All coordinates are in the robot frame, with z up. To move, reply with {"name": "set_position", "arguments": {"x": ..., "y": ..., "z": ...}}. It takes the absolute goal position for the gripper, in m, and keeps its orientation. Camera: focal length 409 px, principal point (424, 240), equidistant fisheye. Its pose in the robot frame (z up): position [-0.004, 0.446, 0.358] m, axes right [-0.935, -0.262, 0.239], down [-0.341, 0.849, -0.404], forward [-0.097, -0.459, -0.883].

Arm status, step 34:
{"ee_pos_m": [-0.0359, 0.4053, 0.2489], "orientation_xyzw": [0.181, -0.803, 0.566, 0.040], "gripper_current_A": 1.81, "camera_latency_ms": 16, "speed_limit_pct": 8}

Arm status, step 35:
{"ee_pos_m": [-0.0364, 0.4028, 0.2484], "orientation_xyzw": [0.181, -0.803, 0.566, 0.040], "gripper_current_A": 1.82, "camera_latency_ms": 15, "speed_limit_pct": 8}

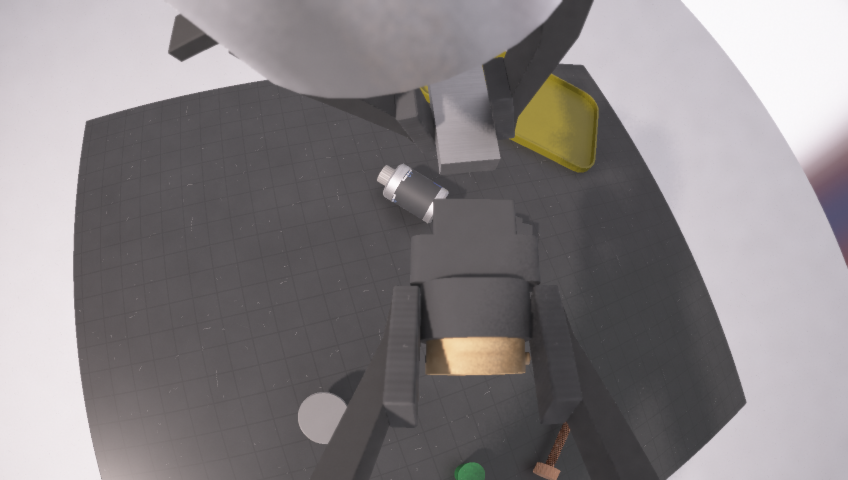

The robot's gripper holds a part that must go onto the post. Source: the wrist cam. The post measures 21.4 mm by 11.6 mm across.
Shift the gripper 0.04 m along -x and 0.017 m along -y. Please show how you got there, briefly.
Now at [-0.0364, 0.4028, 0.2484]
Move by [-0.0400, -0.0170, 0.0000]
x: -0.0364 - 0.0400 = -0.0764
y: 0.4028 - 0.0170 = 0.3858
z: 0.2484 + 0.0000 = 0.2484
Answer: {"name": "set_position", "arguments": {"x": -0.0764, "y": 0.3858, "z": 0.2484}}
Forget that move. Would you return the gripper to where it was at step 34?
{"name": "set_position", "arguments": {"x": -0.0359, "y": 0.4053, "z": 0.2489}}
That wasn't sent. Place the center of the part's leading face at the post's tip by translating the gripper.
{"name": "set_position", "arguments": {"x": -0.0331, "y": 0.3813, "z": 0.2415}}
